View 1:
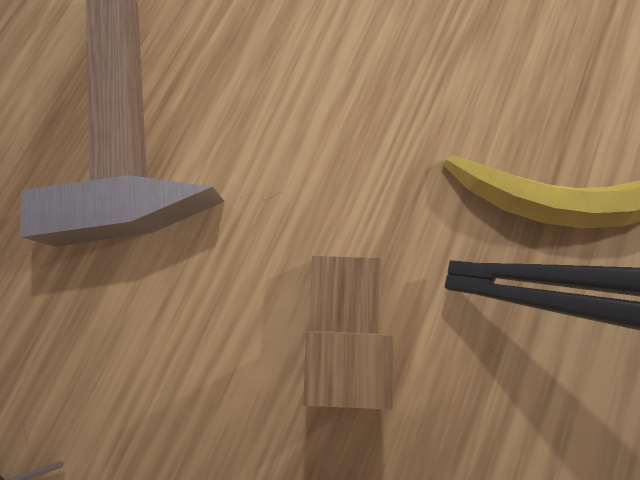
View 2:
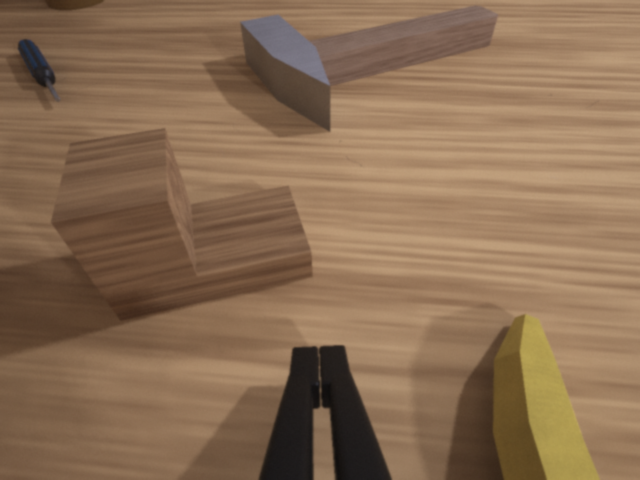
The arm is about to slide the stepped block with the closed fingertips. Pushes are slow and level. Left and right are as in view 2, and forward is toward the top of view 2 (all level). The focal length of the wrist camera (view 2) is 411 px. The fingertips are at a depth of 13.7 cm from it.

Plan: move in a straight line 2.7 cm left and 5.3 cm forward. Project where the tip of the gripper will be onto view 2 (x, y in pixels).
[254, 240]

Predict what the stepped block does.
It slides, and turns counterclockwise by about 25° (seen from above).

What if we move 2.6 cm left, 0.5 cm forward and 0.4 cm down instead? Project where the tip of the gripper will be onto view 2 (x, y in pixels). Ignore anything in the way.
[244, 350]

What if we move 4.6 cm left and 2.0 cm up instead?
[163, 326]

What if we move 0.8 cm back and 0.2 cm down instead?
[319, 381]

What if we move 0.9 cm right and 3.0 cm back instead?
[348, 455]
